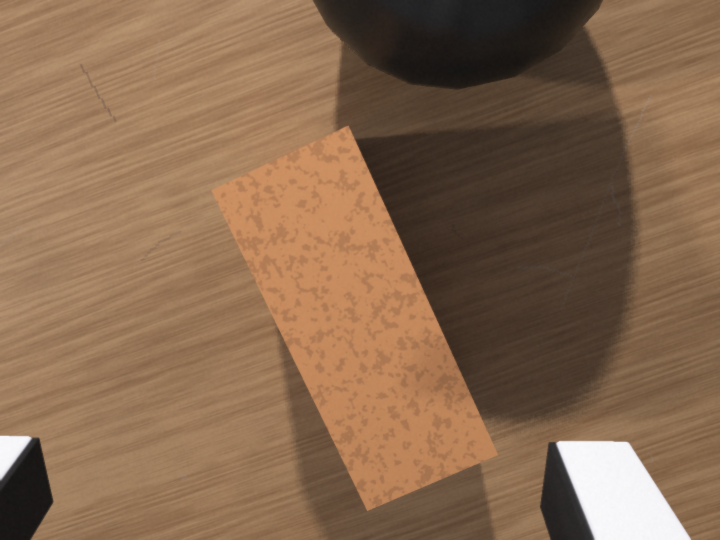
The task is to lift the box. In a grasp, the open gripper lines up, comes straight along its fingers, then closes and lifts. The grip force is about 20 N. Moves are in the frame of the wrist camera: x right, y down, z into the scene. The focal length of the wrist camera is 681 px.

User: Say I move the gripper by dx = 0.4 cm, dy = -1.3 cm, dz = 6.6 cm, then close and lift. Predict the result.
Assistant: It's held firmly, and lifts cleanly.

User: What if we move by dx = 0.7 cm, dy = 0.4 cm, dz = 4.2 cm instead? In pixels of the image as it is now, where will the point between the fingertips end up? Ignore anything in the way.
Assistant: (351, 428)

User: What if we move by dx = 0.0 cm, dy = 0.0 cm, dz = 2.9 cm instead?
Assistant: (309, 424)

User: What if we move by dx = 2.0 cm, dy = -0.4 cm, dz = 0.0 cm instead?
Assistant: (441, 444)

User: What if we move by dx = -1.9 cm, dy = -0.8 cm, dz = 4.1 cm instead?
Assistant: (216, 370)
